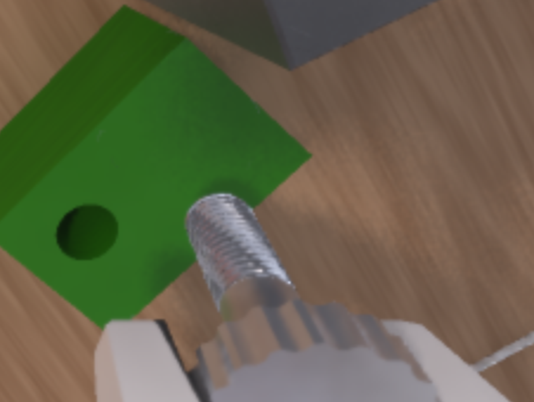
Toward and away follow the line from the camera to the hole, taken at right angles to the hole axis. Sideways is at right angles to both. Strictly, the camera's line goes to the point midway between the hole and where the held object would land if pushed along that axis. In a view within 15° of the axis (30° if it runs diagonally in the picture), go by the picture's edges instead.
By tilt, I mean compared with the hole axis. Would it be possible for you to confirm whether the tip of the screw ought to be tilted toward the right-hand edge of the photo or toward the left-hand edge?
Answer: It ought to be tilted toward the left-hand edge.

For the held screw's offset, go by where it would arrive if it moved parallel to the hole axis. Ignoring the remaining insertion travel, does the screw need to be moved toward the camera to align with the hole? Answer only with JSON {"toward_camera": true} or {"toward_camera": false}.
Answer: {"toward_camera": false}

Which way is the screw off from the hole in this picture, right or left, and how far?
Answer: Right, 17 mm

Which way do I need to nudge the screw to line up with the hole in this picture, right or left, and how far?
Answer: Left, 17 mm

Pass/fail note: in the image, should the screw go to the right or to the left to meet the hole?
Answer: To the left
